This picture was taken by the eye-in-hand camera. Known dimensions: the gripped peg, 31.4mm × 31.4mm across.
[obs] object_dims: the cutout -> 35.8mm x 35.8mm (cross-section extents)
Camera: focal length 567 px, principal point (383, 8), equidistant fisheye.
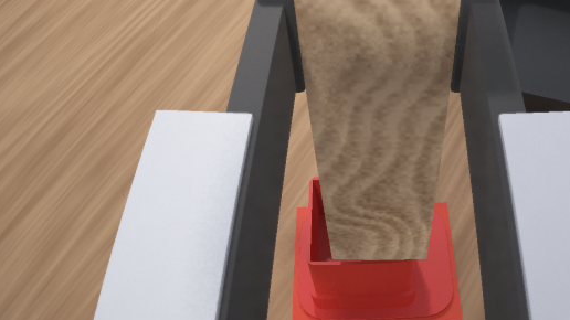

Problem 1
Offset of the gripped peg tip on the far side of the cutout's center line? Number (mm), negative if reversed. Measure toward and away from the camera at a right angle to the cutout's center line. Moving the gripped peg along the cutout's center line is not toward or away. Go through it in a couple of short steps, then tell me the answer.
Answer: Leading end at (379, 219), cutout at (359, 218)
Gap along the axis ≈ 11.0 mm
Pushed straight in, it lands at (379, 234)
Its miss has a component of 16.9 px toward the camera
Scale that way ≈ 2.33 px/mm
Offset = 16.9 / 2.33 = 7.3 mm
Answer: -7.3
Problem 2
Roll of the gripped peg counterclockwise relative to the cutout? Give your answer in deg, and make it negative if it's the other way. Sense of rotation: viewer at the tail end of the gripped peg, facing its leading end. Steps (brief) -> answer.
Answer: Across its leading end, its midline runs from (334, 219) to (424, 219)
Matched to the cutout, that would run from (334, 221) to (424, 217)
So it's rolled about 3° clockwise
Answer: -3
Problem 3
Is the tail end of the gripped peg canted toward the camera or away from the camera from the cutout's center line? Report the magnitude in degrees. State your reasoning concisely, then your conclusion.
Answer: Leading end at (379, 219)
50 mm back along its center line: (378, 133)
If it were straight, that would be at (378, 133)
The difference has a component of 0.0 px toward the camera
At about 2.78 px/mm, that's 0.0 / 2.78 = 0.0 mm
Its tail end leans asin(0.0 / 50) = 0° that way
Answer: 0°
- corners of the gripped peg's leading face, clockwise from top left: (336, 182), (422, 182), (426, 259), (332, 259)
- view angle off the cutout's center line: 29°
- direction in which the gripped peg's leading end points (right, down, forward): [0.00, 0.77, 0.63]
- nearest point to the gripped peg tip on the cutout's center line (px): (358, 203)
